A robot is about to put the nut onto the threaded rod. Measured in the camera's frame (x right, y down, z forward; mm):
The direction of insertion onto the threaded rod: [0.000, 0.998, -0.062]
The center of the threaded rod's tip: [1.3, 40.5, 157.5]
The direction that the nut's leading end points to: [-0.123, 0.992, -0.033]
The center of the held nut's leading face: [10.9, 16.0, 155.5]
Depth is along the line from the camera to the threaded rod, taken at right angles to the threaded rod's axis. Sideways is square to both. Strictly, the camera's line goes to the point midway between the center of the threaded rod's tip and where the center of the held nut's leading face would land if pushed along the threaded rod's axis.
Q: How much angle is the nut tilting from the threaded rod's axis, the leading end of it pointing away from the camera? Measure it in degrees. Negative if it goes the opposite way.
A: 1

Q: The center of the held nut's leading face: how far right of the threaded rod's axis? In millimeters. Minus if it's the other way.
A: 9.7

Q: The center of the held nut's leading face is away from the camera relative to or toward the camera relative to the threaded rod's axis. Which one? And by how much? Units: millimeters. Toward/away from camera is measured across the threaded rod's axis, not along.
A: Toward, 3.2 mm

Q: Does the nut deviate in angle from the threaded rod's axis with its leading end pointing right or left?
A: Left
